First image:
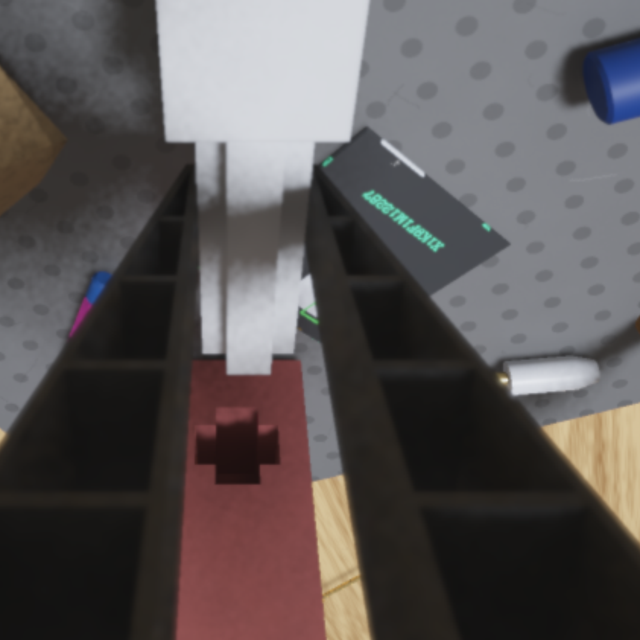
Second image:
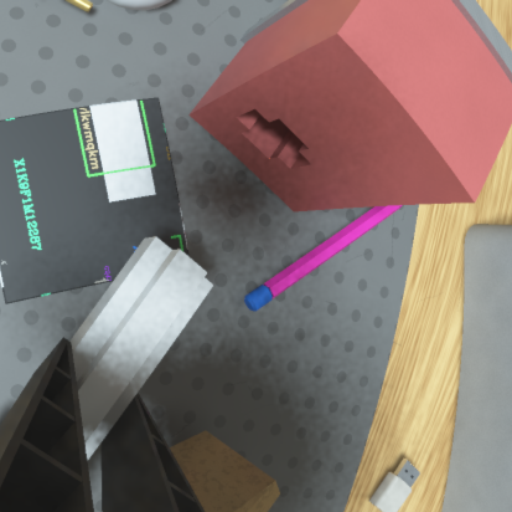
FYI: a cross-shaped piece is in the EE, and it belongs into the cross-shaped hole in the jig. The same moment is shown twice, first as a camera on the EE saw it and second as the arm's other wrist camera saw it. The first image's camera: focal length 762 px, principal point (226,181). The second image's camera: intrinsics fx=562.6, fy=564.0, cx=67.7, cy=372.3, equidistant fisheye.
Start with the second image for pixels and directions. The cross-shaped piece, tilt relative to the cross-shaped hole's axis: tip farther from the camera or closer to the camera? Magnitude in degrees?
2° farther
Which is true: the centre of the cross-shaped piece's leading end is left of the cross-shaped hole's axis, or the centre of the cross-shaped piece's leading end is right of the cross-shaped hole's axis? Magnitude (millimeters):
1.8 mm left
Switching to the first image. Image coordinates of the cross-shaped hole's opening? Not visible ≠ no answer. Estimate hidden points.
(237,444)
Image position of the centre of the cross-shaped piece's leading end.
(247,336)
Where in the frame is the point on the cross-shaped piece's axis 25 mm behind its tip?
(249,271)
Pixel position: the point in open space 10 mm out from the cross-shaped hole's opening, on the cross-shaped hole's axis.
(237,425)
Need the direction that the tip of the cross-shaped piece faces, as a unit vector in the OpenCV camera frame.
[0.00, 0.74, 0.67]
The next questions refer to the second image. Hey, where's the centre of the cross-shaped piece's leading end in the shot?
(178,261)
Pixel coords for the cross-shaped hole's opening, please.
(273,140)
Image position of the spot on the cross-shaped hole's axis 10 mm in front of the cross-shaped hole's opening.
(257,162)
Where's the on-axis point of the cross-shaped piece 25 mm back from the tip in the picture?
(130,329)
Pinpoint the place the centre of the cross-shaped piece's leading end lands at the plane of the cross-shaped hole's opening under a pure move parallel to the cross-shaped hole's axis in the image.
(270,134)
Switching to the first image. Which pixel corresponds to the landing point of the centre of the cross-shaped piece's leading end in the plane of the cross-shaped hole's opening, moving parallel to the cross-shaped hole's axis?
(244,447)
